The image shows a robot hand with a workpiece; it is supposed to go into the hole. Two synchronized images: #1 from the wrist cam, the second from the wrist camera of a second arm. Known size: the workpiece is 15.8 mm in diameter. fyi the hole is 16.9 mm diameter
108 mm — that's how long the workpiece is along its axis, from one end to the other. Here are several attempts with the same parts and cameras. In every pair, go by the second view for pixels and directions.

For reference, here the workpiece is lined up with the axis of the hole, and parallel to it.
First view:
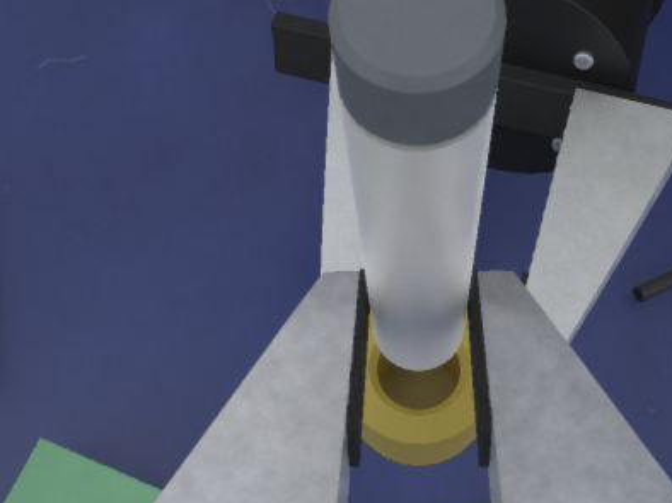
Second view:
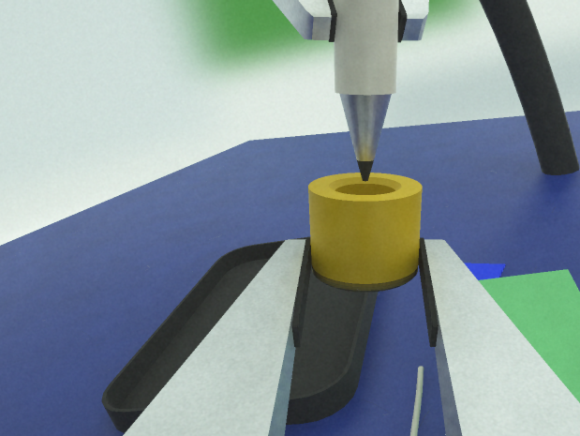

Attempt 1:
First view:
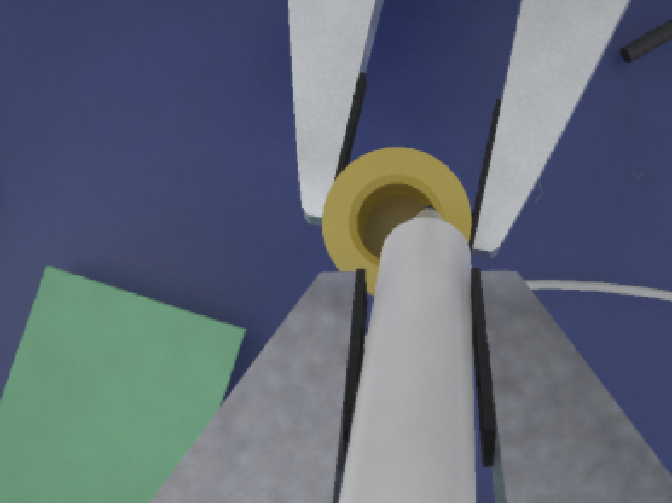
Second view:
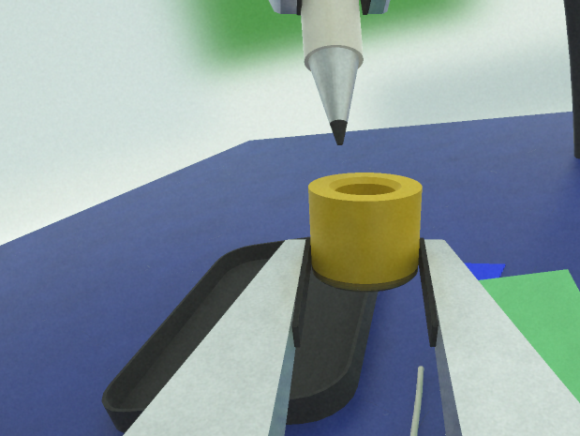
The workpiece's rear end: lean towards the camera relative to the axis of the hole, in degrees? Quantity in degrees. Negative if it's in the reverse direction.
-30.7

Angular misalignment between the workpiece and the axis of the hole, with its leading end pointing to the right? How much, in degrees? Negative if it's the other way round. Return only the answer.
+3.8

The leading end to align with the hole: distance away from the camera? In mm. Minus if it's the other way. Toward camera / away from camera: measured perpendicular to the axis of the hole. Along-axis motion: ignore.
+2.4

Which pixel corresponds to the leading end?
[340, 144]

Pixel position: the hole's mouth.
[365, 185]
